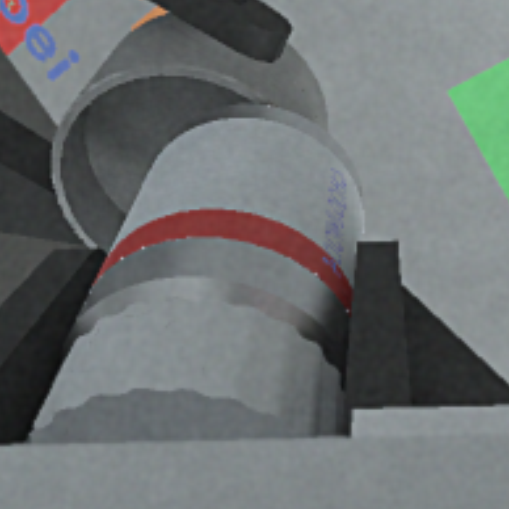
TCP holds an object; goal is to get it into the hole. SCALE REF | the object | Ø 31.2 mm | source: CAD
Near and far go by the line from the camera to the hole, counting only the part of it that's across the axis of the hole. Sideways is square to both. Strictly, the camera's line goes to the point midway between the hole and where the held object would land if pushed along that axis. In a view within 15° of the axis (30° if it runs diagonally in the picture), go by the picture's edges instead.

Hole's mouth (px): (187, 192)
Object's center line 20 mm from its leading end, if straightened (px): (240, 274)
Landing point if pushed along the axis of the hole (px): (260, 194)
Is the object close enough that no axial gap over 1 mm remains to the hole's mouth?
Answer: Yes
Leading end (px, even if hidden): (259, 194)
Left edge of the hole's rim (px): (61, 151)
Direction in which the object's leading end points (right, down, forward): [-0.01, -0.58, 0.81]
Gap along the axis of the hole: 0.2 mm
